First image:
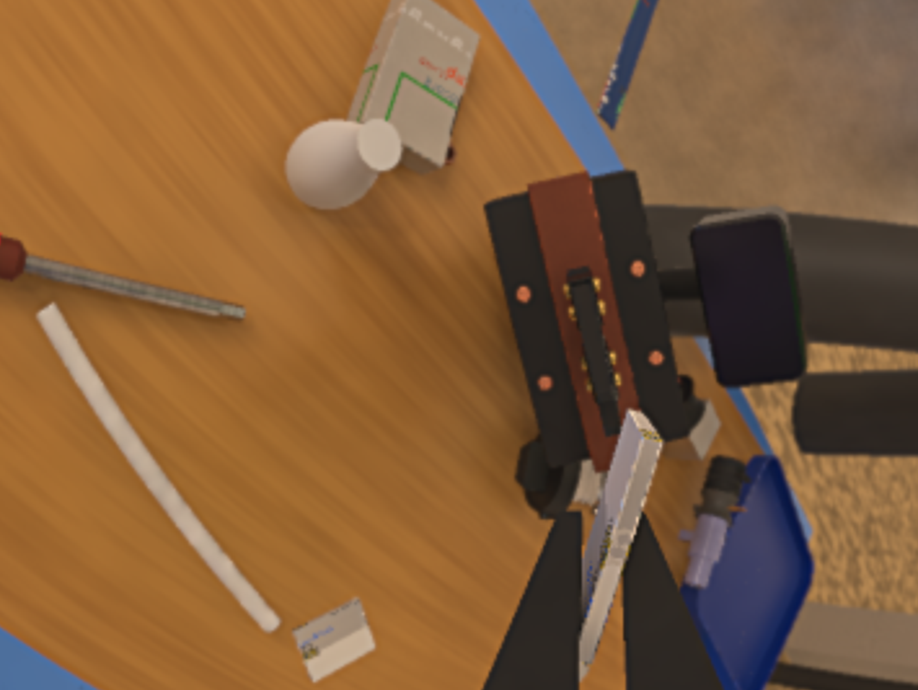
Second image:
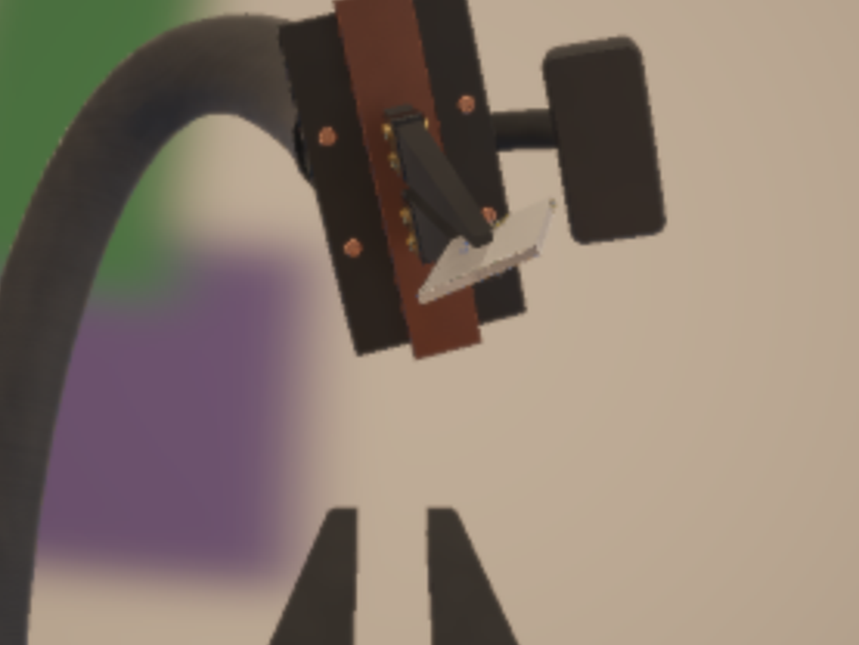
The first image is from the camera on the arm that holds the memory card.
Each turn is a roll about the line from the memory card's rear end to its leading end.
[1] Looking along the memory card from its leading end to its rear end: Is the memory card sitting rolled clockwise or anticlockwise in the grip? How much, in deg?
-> 16.4° anticlockwise
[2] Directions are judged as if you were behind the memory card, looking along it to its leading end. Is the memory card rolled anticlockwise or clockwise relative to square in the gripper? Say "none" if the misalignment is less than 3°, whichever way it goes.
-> Clockwise
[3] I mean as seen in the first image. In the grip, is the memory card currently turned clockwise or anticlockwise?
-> Clockwise
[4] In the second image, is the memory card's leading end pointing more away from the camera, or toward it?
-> Toward
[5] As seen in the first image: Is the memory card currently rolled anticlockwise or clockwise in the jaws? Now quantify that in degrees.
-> 16.4° clockwise
